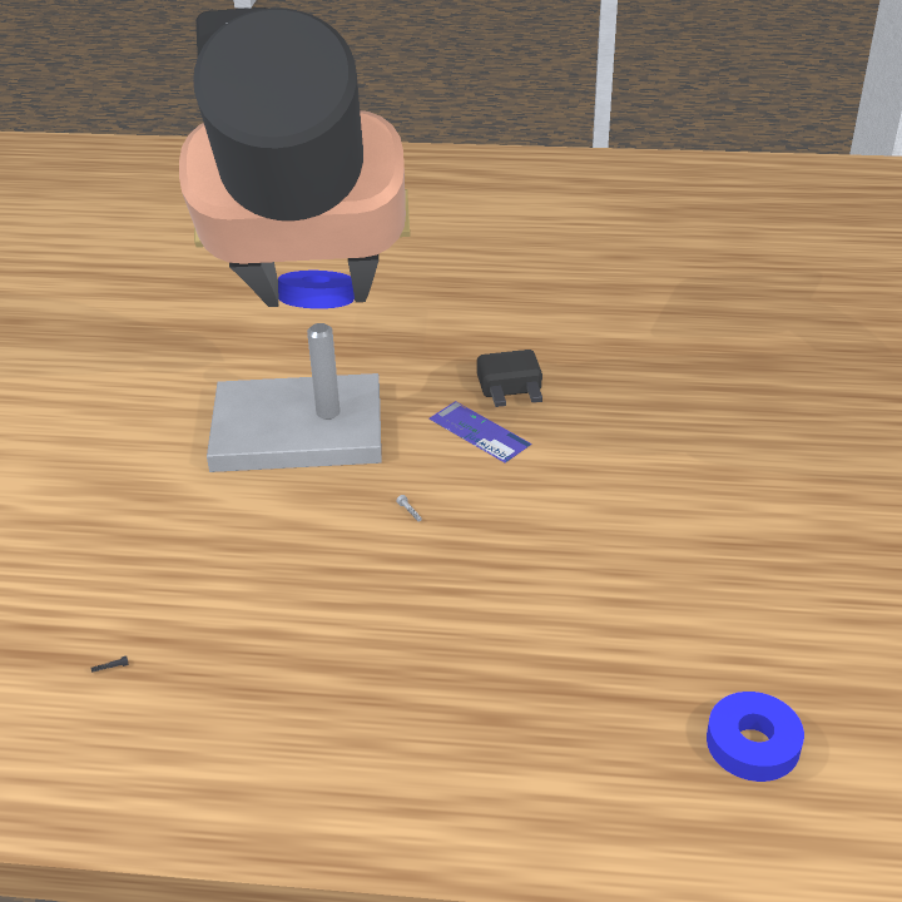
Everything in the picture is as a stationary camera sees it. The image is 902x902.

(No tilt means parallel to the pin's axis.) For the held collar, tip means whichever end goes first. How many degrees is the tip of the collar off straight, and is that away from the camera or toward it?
17°, toward the camera
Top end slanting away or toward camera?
away
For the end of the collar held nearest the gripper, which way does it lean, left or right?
right
